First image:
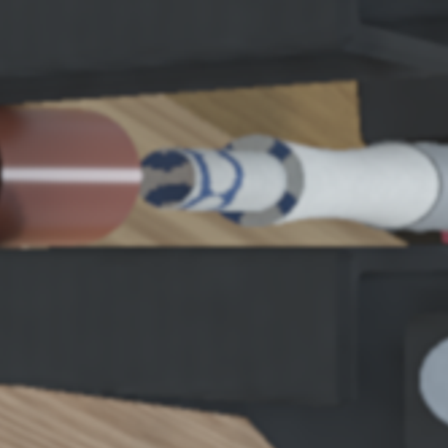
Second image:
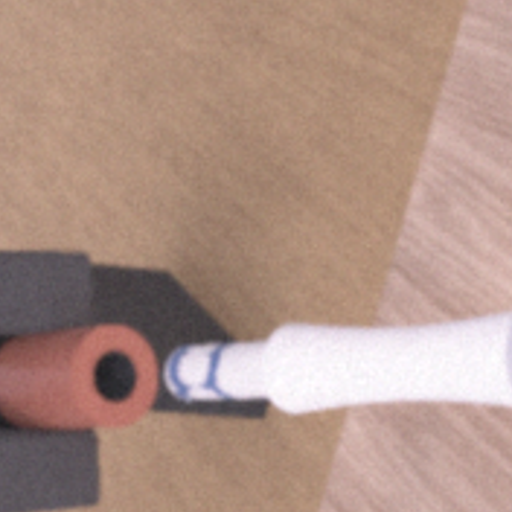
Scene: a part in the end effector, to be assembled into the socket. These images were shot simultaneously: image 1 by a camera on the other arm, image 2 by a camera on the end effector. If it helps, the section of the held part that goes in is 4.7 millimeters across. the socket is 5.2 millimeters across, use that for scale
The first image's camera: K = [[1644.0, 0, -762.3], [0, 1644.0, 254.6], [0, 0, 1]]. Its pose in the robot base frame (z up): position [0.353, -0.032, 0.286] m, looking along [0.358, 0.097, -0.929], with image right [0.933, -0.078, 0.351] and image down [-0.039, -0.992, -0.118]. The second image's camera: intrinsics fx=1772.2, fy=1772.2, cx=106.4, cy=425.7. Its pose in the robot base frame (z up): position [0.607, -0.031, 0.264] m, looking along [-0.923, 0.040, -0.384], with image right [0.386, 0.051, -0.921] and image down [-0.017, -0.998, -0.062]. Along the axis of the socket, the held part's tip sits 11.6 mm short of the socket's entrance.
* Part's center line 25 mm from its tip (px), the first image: [312, 183]
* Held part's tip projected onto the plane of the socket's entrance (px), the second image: [115, 376]
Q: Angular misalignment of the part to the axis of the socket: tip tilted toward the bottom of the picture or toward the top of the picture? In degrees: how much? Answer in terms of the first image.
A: 0.6° up
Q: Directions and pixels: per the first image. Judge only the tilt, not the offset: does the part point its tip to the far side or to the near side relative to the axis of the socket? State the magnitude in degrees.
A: 3.9° to the near side
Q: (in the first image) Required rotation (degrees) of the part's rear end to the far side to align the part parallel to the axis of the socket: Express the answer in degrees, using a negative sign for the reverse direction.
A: -3.9
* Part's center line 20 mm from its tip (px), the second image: [341, 366]
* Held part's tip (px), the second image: [185, 373]
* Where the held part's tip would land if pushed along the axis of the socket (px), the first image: [73, 177]
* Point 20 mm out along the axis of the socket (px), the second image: [241, 369]
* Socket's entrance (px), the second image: [115, 376]
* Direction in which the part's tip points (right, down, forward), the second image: [-0.60, 0.00, 0.80]
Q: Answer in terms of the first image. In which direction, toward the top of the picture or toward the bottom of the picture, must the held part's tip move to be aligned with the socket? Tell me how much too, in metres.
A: 0.0000 m
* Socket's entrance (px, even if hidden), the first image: [73, 176]
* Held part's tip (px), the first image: [165, 178]
